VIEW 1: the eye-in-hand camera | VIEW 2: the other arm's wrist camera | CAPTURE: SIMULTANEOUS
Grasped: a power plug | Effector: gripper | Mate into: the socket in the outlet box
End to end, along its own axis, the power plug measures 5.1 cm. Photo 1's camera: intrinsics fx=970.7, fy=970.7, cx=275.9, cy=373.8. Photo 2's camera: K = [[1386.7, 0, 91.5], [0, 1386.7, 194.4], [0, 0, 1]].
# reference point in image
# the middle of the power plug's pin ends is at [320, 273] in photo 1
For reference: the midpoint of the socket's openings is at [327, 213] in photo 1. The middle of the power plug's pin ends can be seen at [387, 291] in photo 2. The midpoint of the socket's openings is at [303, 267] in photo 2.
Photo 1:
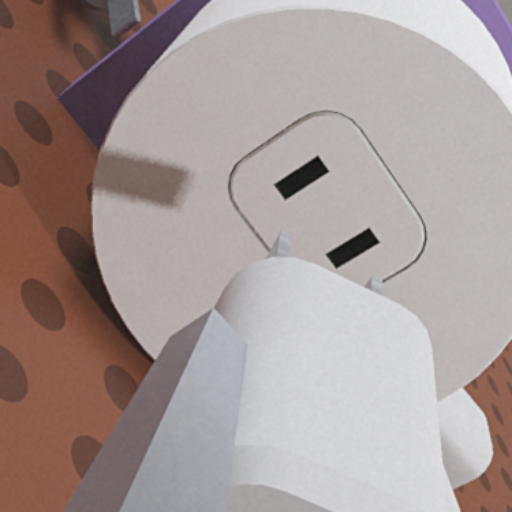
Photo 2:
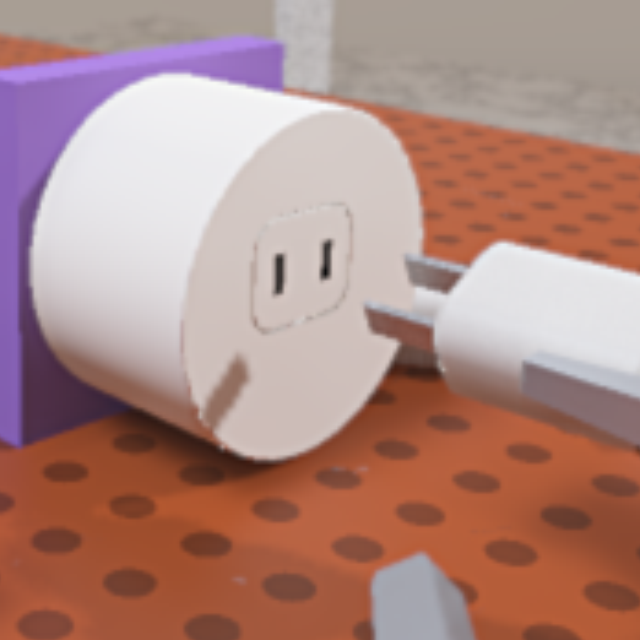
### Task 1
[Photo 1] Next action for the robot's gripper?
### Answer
Swing the power plug's rear end 3° left and 3° toward the camera, pivoting on its tip. Turn it 27° clockwise, as seen from its rear end. Shift the power plug 0.6 mm left. Then slide it straight in.
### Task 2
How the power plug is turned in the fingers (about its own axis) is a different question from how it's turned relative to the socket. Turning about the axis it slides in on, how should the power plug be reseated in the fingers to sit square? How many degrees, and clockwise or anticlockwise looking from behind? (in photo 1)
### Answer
25 degrees clockwise
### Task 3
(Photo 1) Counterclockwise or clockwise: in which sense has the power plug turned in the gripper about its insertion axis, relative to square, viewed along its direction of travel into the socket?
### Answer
Counterclockwise
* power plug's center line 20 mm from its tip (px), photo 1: [312, 364]
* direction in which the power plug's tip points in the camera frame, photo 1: [0.08, -0.58, 0.81]
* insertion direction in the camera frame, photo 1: [0.12, -0.53, 0.84]
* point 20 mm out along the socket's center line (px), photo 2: [393, 296]
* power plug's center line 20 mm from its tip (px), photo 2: [493, 321]
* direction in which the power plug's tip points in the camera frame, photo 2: [-0.70, -0.19, 0.69]
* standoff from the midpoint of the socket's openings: 18.2 mm
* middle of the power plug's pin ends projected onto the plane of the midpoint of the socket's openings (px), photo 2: [305, 265]
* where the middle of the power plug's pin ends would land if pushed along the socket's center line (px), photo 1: [330, 217]
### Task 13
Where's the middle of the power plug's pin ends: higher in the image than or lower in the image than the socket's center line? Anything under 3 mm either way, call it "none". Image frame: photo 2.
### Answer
none
